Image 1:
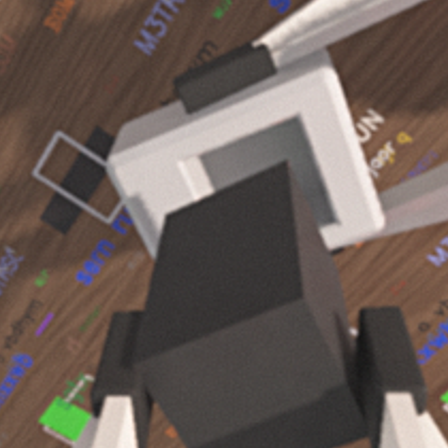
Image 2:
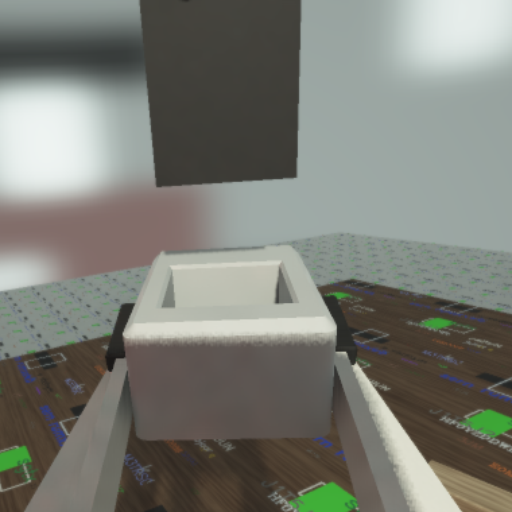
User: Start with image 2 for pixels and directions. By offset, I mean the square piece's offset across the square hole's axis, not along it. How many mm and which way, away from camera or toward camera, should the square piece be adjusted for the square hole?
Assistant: 2.2 mm toward the camera.
